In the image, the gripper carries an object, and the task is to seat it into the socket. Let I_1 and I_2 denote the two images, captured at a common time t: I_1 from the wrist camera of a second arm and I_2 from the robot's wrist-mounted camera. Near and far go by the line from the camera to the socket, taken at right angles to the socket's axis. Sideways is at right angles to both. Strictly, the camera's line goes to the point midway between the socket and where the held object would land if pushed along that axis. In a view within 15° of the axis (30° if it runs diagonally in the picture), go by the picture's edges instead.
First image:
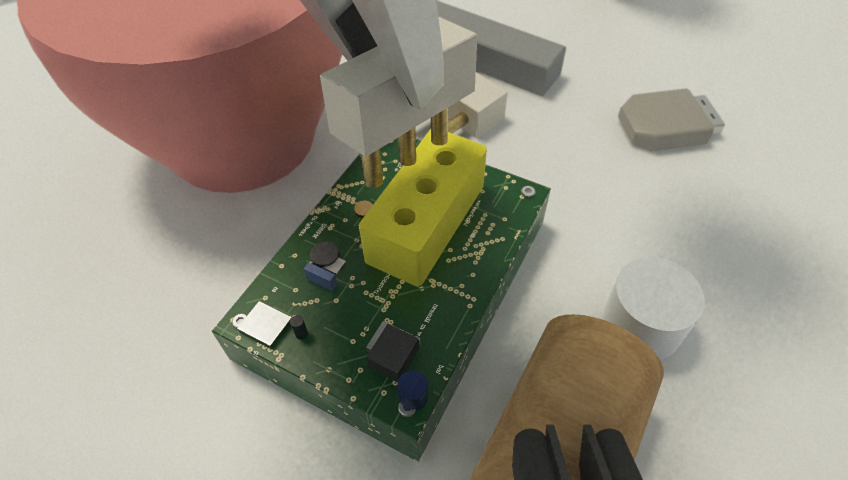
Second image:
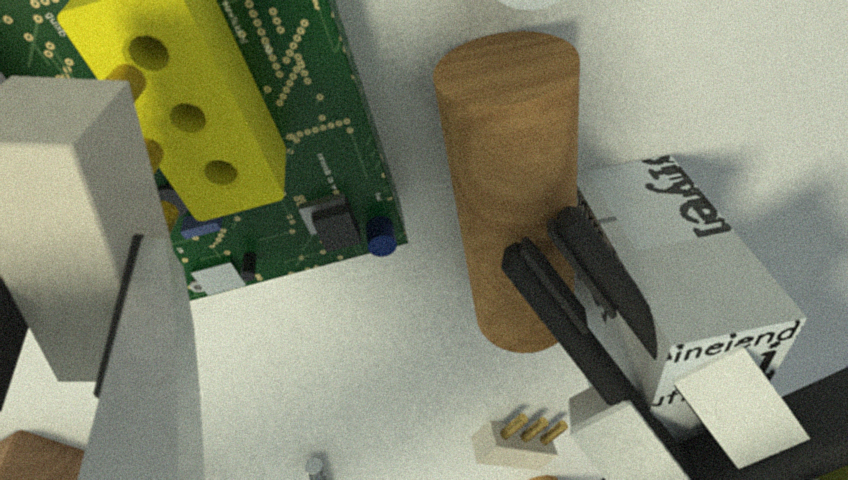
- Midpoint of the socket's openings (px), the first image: (426, 184)
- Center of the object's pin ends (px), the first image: (407, 160)
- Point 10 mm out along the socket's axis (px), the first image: (425, 158)
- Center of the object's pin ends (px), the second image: (148, 151)
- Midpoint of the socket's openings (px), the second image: (187, 120)
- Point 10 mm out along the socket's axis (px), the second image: (177, 154)
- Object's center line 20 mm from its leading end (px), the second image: (100, 225)
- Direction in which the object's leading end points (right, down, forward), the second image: [-0.07, -0.62, 0.78]
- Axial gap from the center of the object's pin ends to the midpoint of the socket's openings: 6.7 mm
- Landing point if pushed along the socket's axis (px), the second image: (156, 128)
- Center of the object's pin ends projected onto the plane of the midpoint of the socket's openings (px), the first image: (408, 177)
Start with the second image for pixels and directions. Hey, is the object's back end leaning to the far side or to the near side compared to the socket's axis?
Near side
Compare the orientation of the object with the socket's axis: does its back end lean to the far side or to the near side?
Near side
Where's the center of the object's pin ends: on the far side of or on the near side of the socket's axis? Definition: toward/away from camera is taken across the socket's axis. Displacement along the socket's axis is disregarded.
Far side
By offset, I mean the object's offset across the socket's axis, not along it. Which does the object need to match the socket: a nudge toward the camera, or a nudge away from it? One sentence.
It needs a nudge toward the camera.
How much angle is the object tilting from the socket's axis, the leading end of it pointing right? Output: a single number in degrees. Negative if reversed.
+6
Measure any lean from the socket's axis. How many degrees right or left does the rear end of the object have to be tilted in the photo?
6° right.
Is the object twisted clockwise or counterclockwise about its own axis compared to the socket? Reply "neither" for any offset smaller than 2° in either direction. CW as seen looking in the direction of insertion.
Clockwise
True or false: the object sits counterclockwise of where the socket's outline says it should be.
False.
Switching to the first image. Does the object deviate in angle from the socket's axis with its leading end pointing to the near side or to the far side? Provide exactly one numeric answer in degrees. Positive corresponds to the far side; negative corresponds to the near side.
-7
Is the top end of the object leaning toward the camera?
No
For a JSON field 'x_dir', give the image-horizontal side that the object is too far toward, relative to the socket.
left
